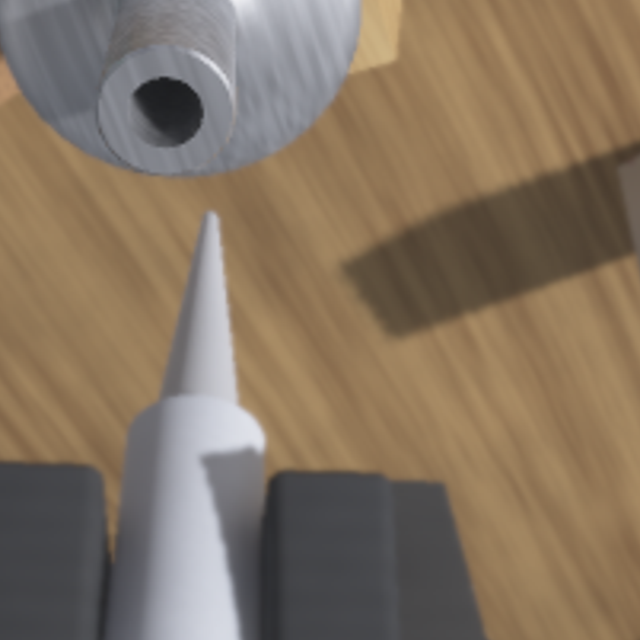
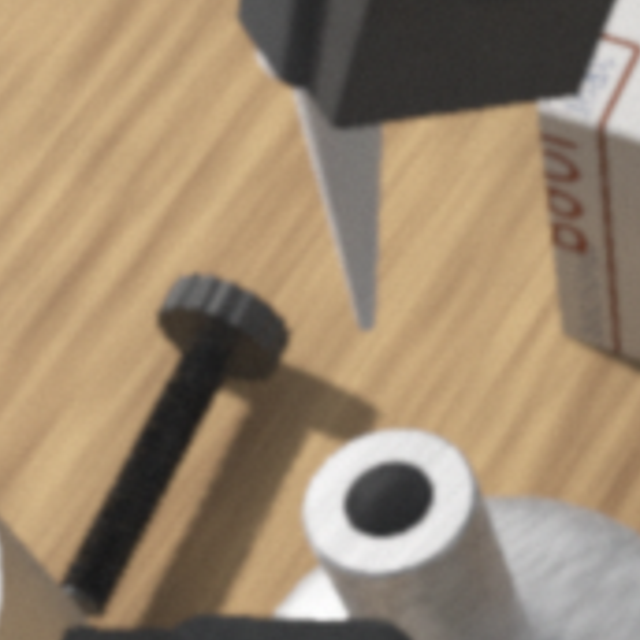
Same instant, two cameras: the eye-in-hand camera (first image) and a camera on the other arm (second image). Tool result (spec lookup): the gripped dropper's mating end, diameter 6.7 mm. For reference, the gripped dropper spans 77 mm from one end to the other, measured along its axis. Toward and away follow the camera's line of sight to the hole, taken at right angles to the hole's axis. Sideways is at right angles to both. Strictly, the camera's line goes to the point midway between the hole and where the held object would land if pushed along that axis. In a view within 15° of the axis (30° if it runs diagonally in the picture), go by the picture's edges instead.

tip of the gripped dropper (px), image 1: [209, 217]
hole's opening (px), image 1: [165, 113]
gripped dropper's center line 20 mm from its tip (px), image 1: [199, 372]
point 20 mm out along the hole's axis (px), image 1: [154, 203]
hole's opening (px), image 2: [388, 499]
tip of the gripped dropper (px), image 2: [367, 324]
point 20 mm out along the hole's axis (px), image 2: [322, 343]
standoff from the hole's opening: 14.0 mm
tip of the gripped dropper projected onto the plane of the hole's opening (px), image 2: [410, 433]
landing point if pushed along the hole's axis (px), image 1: [212, 153]
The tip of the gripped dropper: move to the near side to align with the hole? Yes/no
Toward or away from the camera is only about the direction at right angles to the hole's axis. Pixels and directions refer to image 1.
yes
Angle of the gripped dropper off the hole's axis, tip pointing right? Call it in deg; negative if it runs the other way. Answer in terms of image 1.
0.6
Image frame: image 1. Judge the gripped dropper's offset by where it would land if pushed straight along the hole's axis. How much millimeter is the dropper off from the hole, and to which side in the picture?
4.9 mm to the right
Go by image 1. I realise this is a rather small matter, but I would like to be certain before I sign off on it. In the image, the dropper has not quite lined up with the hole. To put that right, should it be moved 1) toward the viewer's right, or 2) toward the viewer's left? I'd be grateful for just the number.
2
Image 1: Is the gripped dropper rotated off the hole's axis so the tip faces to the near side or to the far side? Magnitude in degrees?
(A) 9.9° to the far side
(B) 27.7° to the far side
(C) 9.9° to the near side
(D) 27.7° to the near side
C
